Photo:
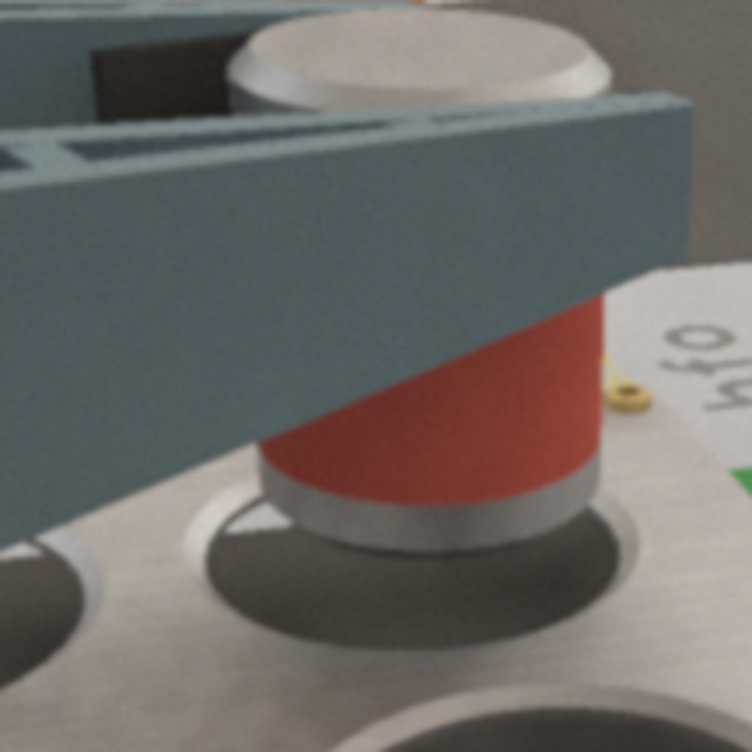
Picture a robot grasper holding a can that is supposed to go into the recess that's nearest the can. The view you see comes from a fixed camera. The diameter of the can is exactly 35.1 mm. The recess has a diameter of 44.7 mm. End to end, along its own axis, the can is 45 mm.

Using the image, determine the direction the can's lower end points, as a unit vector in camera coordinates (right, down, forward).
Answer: [-0.04, 0.86, 0.50]

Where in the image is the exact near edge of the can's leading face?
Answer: [434, 559]

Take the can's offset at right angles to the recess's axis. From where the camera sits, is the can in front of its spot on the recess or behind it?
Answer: in front

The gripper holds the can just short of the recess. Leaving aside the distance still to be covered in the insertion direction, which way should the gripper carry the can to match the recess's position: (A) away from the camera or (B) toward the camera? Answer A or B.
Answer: A

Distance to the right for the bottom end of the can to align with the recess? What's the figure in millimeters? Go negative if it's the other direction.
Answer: -1.9

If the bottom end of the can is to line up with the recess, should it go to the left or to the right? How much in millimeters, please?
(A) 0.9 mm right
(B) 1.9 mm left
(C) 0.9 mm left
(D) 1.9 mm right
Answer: B

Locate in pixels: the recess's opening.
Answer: [414, 537]

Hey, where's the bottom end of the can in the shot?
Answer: [431, 490]

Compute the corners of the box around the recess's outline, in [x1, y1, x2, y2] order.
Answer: [202, 452, 621, 640]

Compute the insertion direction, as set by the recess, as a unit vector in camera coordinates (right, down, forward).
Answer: [-0.04, 0.86, 0.50]

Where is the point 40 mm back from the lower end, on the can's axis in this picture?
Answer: [422, 104]

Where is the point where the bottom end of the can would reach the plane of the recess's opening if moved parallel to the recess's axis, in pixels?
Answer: [433, 556]

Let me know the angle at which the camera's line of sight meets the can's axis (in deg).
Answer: 65°

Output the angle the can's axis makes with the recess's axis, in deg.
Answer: 0°

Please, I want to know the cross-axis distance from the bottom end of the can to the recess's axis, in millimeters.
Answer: 4.9 mm
